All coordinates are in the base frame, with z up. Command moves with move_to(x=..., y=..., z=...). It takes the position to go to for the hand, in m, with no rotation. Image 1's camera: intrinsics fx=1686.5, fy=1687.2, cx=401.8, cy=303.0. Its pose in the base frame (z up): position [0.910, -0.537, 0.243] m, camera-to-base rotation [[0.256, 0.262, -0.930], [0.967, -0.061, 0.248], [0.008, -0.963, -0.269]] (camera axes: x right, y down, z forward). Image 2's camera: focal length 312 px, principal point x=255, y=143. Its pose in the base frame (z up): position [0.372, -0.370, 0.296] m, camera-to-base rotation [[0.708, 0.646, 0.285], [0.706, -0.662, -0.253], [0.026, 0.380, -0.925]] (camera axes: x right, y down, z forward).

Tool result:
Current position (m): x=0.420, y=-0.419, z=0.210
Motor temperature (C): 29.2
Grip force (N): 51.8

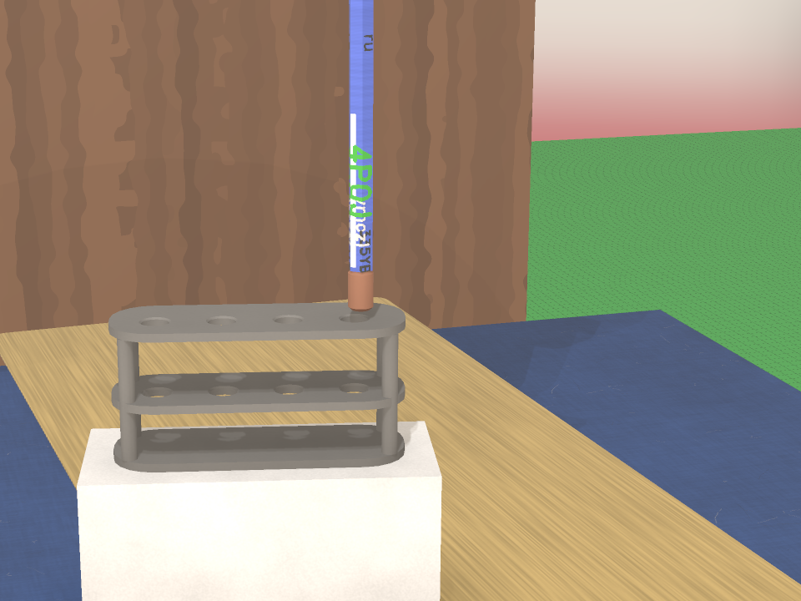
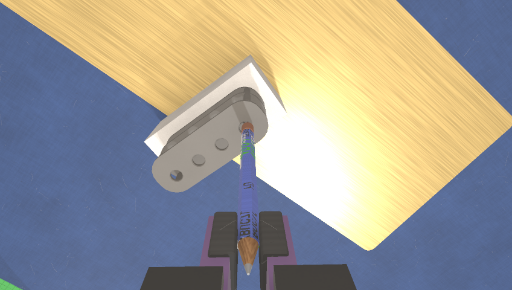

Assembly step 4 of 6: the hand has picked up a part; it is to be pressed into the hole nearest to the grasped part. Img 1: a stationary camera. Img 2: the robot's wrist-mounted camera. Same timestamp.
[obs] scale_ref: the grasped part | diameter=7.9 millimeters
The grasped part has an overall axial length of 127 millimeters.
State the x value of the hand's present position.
0.420

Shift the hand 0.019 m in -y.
move_to(x=0.420, y=-0.438, z=0.210)

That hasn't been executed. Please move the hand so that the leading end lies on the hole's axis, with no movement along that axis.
move_to(x=0.420, y=-0.421, z=0.210)
